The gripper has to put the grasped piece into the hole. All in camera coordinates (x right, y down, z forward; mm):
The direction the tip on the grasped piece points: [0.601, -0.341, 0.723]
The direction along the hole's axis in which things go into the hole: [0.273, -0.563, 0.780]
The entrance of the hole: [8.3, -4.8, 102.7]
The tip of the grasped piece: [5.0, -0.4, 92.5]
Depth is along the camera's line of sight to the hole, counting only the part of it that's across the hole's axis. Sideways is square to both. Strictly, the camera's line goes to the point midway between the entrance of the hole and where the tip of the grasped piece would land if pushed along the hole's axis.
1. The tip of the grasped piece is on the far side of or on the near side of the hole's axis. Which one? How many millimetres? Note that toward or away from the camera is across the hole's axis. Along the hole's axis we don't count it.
near side, 2.2 mm
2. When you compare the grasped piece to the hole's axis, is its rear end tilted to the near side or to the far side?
near side
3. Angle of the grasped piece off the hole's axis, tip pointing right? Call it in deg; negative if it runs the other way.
+23.0
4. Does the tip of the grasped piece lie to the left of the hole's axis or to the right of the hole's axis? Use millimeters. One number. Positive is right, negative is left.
-0.9
